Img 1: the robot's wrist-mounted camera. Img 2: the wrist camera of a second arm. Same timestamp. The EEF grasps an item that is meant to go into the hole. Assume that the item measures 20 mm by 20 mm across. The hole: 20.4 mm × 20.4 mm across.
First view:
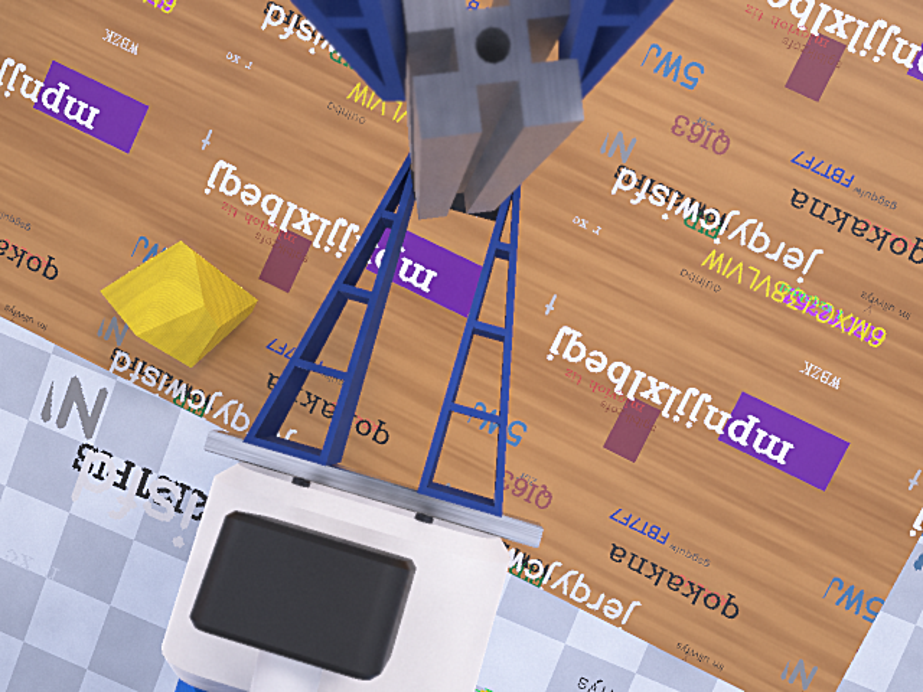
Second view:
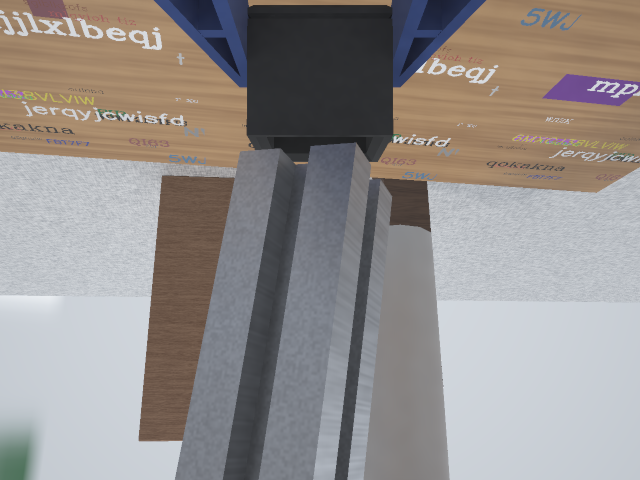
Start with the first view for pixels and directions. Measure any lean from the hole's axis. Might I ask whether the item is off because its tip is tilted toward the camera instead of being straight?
No

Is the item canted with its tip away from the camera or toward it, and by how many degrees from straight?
Tip away from the camera, 17°

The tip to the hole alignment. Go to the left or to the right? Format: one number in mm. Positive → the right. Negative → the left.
4.5

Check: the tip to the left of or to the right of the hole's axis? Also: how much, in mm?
left, 4.5 mm

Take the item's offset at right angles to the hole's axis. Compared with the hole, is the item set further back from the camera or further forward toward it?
Further forward

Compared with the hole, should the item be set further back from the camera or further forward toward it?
Further back

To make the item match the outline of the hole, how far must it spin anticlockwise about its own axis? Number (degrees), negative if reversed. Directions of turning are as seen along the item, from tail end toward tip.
-24

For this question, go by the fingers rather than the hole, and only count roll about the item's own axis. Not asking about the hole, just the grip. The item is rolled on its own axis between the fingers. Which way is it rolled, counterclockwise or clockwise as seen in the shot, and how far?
Counterclockwise, 7°

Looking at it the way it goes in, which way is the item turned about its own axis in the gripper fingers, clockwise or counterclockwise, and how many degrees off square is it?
7° counterclockwise

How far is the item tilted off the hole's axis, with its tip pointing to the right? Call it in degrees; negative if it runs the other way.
-3

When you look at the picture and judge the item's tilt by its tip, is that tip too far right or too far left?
The tip is too far left.
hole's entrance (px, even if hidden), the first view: (468, 136)
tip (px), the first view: (451, 176)
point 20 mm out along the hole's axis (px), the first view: (469, 97)
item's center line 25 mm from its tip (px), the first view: (456, 161)
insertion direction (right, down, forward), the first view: [0.00, 0.22, 0.98]
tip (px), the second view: (319, 175)
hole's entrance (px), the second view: (320, 150)
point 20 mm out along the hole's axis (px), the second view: (320, 249)
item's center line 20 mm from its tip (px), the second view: (303, 288)
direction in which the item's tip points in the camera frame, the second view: [0.13, -0.94, 0.30]
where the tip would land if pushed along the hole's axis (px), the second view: (319, 130)
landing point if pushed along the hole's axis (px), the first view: (452, 188)

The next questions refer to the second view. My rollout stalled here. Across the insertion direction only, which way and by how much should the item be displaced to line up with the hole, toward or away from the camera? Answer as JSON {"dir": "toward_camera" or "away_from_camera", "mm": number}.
{"dir": "away_from_camera", "mm": 16.3}

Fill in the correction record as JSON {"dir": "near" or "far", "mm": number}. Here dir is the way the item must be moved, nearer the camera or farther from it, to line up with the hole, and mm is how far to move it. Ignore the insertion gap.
{"dir": "far", "mm": 16.3}
